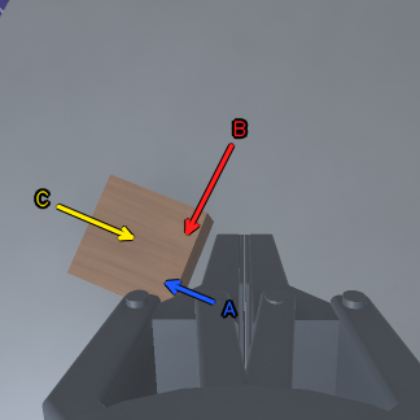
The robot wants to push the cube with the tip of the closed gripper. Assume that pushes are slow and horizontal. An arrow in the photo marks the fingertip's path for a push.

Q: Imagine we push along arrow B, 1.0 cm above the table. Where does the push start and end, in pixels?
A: From (231, 145) to (187, 232)

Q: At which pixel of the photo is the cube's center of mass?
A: (148, 244)

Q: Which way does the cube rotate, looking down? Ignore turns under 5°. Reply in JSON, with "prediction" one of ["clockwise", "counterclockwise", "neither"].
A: {"prediction": "clockwise"}
